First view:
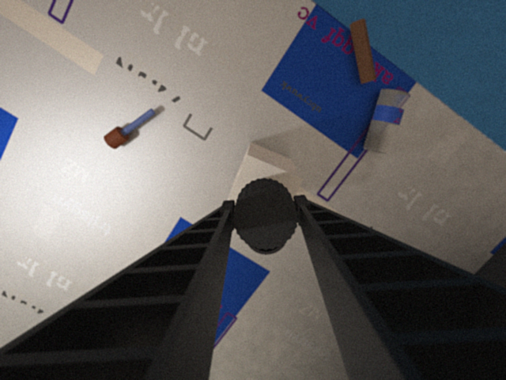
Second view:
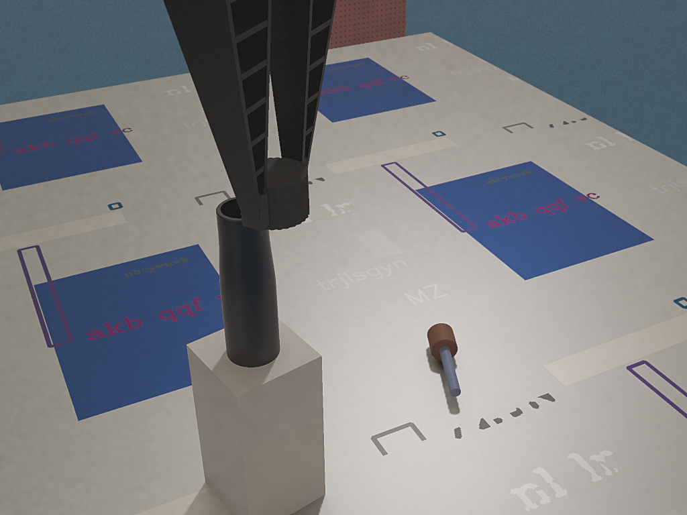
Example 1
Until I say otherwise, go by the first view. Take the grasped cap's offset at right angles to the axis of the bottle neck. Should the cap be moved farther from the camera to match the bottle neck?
Yes
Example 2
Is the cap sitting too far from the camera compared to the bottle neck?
No
